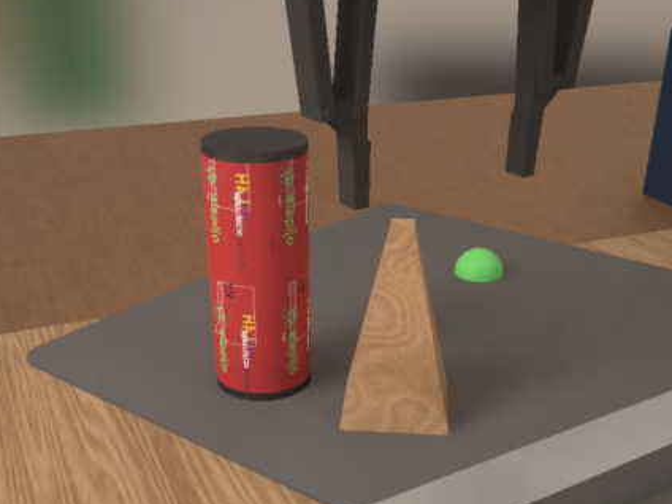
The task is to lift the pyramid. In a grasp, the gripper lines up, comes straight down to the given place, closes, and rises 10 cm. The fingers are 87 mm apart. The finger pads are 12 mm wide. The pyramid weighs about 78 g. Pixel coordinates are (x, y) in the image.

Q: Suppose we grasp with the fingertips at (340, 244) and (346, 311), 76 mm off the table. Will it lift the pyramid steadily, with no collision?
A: No
